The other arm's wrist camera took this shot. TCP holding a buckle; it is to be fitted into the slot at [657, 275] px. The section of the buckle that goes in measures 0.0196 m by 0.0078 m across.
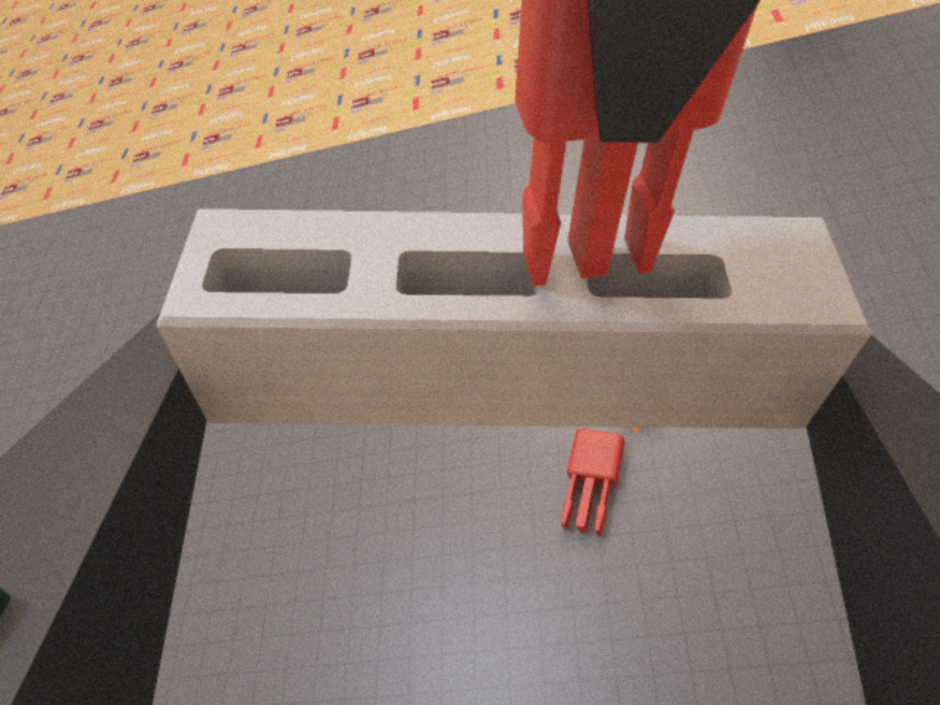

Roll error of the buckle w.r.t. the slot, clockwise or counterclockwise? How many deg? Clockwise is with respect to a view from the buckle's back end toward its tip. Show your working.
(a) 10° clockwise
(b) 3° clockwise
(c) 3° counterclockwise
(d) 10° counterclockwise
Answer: Across its tip, its midline runs from (527, 266) to (643, 253)
Matched to the slot, that would run from (526, 259) to (646, 261)
So it's rolled about 10° counterclockwise
Final answer: d
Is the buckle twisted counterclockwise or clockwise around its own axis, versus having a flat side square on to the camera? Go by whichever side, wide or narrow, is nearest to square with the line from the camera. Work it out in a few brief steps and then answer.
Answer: Across its tip, its midline runs from (527, 266) to (643, 253)
Square to the camera, that would run from (527, 249) to (646, 271)
So it's rolled about 23° counterclockwise
Final answer: Counterclockwise
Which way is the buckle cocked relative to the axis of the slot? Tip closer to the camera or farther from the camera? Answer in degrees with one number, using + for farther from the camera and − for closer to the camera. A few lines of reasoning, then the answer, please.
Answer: If it were straight, the buckle would be seen about 45° from end-on
It's seen about 46° from end-on
Its back end leans 46 - 45 = 1° farther from the camera, so its tip points closer to the camera
Final answer: -1
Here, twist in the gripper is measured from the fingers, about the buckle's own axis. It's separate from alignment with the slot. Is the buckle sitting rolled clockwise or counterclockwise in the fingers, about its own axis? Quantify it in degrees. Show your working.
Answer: Across its tip, its midline runs from (527, 266) to (643, 253)
Square in the fingers, that would run from (526, 259) to (646, 261)
So it's rolled about 10° counterclockwise
Final answer: Counterclockwise, 10°
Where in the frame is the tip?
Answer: (586, 260)
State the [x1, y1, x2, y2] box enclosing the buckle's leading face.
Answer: [522, 235, 652, 286]
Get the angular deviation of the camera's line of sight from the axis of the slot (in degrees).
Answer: 45°
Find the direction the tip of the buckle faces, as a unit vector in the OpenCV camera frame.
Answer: [-0.03, 0.61, 0.79]
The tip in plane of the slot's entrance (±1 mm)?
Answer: Yes
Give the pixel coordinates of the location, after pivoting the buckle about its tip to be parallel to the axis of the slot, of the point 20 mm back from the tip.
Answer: (607, 146)
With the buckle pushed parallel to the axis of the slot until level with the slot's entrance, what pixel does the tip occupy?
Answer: (586, 261)
